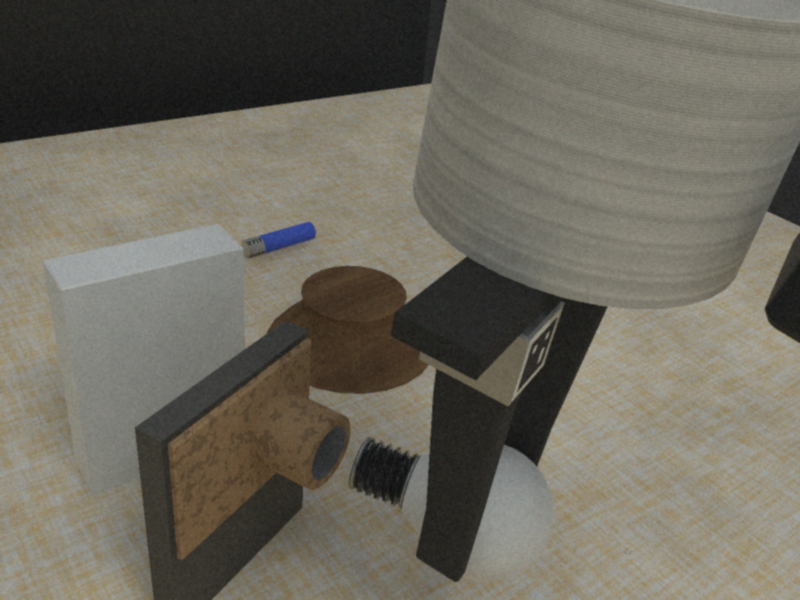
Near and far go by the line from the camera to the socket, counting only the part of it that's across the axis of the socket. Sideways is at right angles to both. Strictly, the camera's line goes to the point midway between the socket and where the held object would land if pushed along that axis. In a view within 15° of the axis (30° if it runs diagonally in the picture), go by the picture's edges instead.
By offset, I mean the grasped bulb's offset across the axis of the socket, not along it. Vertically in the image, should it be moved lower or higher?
Lower
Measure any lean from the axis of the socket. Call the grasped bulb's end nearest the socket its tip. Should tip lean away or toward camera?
away
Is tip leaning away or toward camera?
toward
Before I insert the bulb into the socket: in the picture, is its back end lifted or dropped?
Lifted
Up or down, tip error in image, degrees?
Down 5°
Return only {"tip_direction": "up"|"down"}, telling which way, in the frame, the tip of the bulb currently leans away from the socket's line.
{"tip_direction": "down"}
